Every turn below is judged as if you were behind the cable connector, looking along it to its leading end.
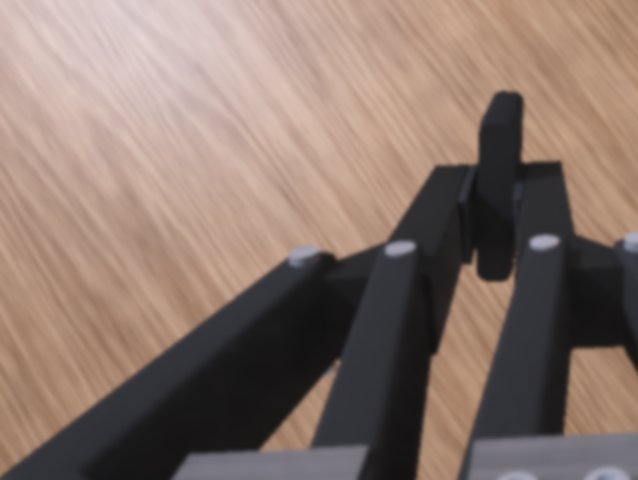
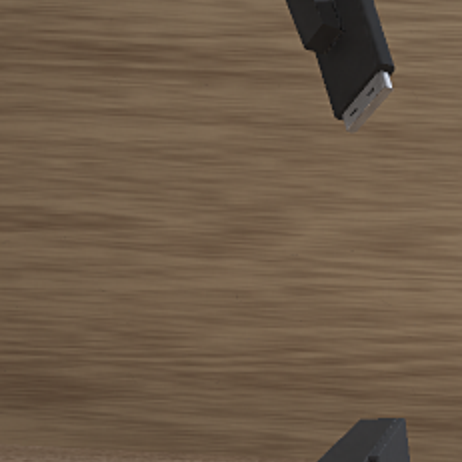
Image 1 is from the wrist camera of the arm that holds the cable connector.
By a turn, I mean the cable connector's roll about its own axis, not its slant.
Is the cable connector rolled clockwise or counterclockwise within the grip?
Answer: Clockwise
